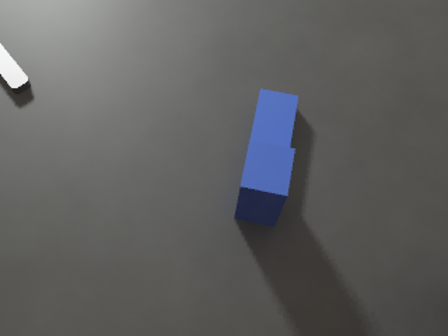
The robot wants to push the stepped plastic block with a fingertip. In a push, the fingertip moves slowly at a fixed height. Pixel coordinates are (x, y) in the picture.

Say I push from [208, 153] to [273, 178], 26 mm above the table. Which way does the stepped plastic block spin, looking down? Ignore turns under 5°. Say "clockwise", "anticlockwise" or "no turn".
anticlockwise
